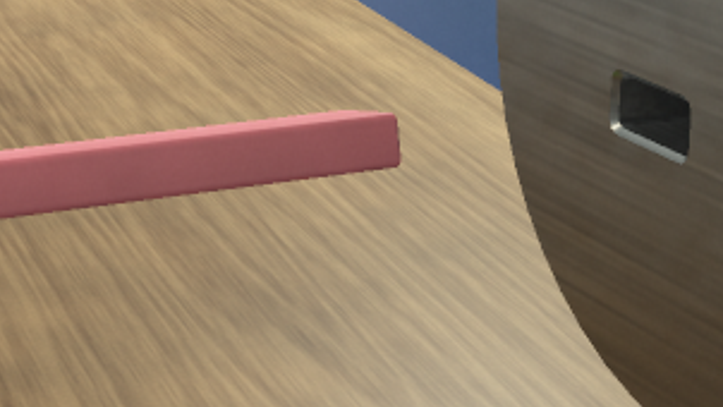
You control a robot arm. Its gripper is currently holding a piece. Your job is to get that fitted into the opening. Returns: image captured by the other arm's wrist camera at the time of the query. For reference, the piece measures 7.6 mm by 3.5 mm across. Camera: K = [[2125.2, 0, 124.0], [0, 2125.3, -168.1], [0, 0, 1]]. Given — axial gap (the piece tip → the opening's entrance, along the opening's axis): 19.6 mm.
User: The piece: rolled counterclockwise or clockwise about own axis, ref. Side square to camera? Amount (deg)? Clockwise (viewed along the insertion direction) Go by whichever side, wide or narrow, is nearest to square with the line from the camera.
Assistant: 5° clockwise

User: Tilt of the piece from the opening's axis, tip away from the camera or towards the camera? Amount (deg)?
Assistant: 2° towards

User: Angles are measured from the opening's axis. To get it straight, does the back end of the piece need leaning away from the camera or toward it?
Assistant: Toward the camera

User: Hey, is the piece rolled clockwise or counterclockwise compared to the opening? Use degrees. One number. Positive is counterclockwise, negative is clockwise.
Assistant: 14

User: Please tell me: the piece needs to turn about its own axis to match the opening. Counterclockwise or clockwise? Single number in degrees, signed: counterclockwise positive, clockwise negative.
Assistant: -14

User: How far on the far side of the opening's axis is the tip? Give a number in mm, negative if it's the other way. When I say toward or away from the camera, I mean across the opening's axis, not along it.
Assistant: 2.8

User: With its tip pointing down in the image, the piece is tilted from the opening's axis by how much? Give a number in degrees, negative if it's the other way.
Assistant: 0

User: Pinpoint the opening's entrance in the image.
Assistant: (649, 115)

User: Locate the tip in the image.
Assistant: (373, 137)

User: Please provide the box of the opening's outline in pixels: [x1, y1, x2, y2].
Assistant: [613, 73, 687, 159]

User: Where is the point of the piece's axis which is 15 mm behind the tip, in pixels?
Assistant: (160, 164)

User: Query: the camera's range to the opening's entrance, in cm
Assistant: 14.9 cm

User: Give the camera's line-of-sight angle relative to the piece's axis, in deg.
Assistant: 63

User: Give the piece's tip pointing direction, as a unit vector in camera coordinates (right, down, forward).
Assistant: [0.93, -0.06, 0.36]

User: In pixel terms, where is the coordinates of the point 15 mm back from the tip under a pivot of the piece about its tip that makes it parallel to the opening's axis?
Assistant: (163, 162)

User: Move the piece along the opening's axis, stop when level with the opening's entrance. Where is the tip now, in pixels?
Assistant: (623, 108)
